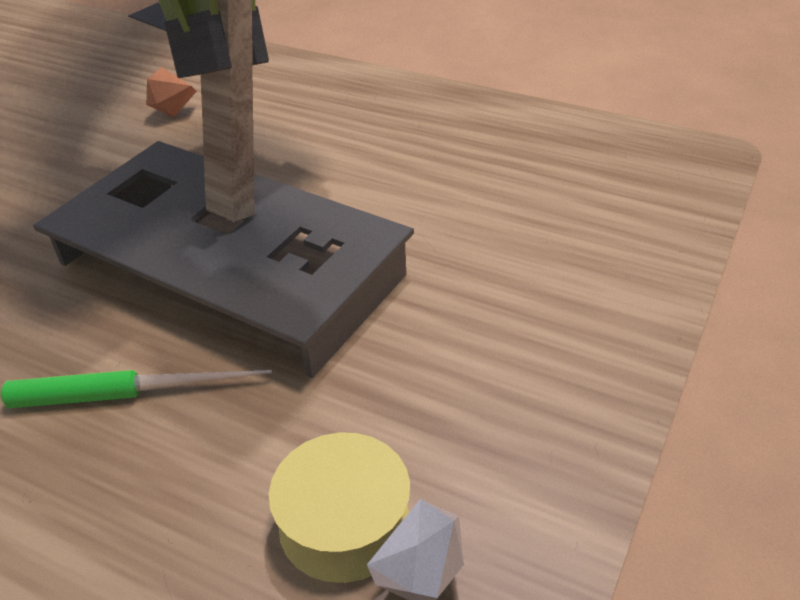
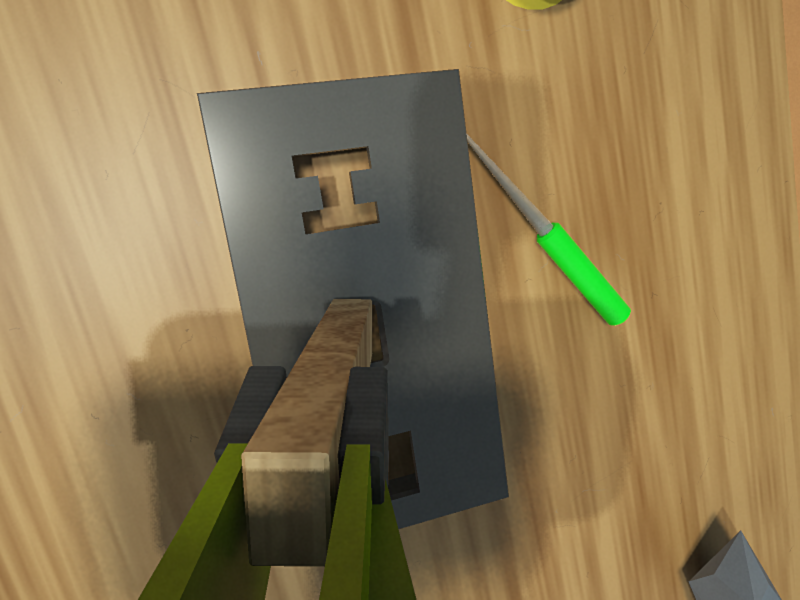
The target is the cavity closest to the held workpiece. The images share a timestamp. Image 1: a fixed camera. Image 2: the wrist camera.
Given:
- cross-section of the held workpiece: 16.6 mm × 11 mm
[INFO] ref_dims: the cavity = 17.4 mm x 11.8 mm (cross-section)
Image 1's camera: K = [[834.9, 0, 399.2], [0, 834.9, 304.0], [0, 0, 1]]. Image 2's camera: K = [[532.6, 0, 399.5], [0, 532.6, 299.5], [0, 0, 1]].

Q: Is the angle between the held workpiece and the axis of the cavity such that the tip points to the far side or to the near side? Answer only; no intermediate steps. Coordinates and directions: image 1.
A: near side

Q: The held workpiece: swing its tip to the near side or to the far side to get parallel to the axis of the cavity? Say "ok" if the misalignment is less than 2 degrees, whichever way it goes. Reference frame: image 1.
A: far side
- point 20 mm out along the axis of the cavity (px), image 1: (210, 175)
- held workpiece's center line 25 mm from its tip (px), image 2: (342, 356)
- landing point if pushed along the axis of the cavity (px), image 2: (351, 325)
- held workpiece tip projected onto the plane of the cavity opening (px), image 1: (231, 217)

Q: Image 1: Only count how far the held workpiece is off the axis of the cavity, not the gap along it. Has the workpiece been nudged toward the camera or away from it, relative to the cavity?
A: Toward it
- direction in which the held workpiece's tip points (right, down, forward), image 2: [0.01, -0.23, 0.97]
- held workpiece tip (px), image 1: (230, 213)
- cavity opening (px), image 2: (361, 337)

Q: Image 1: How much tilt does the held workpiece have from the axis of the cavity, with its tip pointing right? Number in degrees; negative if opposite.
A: -10

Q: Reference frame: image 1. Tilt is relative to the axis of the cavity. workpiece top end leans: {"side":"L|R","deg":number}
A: {"side":"R","deg":10}

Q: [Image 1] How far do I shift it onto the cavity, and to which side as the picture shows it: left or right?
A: 4.3 mm to the left

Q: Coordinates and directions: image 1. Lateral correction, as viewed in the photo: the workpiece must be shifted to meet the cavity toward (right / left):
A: Left
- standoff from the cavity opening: 2.0 mm
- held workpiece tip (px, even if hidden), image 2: (352, 327)
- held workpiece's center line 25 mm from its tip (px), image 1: (228, 151)
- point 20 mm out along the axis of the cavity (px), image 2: (375, 354)
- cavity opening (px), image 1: (219, 217)

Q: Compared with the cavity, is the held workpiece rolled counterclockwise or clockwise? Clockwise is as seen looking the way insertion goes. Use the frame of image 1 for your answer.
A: clockwise
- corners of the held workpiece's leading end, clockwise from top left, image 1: (207, 210), (227, 204), (252, 215), (233, 222)

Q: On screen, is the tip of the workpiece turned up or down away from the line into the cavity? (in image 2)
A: up

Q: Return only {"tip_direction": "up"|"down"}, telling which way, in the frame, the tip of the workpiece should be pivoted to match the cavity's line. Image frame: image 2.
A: {"tip_direction": "down"}

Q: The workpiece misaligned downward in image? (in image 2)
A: No

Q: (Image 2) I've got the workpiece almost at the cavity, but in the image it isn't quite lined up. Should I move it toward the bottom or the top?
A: bottom
